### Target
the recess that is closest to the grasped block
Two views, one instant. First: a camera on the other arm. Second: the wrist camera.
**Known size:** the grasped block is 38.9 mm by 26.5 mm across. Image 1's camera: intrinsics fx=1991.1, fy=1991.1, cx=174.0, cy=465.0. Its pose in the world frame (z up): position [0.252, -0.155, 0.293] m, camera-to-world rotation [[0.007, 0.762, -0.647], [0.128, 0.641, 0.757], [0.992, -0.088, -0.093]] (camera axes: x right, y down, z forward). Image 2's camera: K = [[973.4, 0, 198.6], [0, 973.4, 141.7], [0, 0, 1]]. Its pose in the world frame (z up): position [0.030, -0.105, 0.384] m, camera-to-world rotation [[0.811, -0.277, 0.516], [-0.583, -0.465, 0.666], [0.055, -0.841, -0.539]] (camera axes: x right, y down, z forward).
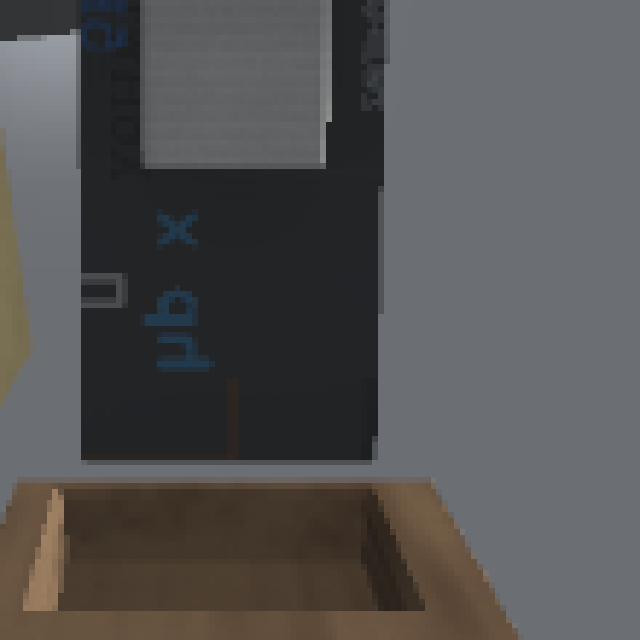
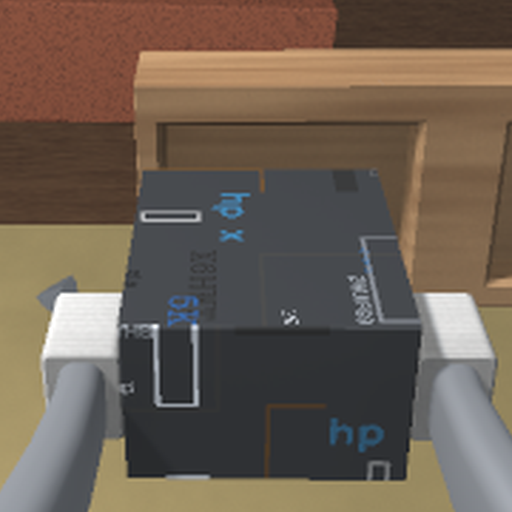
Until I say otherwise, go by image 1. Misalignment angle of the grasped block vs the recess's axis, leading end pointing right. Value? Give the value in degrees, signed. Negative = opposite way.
0

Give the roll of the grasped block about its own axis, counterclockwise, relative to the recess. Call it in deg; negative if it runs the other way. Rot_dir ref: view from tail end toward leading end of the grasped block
0

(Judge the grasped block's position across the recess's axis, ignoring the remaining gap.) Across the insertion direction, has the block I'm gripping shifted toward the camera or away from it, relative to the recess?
It has shifted away from the camera.
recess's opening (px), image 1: (218, 540)
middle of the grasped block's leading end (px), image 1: (224, 421)
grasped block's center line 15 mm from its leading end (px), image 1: (225, 271)
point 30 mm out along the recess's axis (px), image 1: (220, 234)
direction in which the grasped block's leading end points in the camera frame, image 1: [0.00, 0.98, 0.21]
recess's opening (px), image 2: (288, 208)
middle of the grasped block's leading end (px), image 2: (258, 236)
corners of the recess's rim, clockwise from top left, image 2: (162, 127), (419, 127), (404, 282), (167, 281)
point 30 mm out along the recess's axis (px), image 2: (299, 305)
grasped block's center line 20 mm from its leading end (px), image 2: (262, 305)
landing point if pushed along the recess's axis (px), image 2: (256, 205)
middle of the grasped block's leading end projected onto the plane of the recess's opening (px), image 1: (223, 526)
